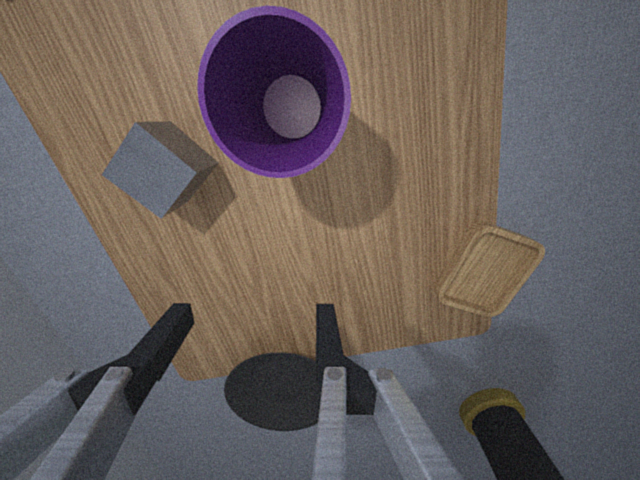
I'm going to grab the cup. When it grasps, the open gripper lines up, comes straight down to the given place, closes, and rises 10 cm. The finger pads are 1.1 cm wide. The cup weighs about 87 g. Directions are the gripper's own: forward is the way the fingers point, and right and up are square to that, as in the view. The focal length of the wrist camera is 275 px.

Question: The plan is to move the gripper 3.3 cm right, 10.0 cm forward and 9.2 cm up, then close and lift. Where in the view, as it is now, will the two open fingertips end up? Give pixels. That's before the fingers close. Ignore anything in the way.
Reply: [283, 97] and [368, 98]

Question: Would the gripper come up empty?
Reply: No.

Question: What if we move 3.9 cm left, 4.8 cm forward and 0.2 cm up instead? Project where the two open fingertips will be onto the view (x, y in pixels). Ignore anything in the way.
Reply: [161, 258] and [252, 258]

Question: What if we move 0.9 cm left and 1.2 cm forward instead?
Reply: [185, 296] and [298, 296]

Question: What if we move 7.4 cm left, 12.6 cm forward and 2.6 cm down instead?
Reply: [174, 244] and [235, 245]

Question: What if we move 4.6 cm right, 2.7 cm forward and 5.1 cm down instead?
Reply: [301, 352] and [391, 352]
